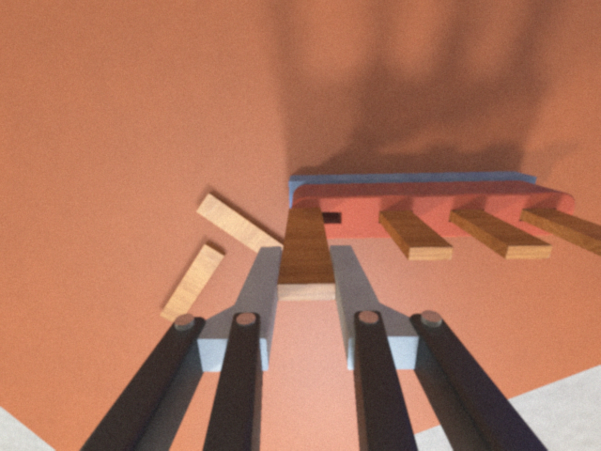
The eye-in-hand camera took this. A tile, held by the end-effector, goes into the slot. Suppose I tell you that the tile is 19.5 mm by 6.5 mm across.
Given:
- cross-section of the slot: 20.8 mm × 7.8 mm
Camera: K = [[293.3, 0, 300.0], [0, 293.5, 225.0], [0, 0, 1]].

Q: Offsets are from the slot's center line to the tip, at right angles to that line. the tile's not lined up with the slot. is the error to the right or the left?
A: to the left
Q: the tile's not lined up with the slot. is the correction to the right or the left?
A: to the right
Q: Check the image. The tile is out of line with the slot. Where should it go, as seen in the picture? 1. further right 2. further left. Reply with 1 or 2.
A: 1
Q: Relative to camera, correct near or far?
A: Far
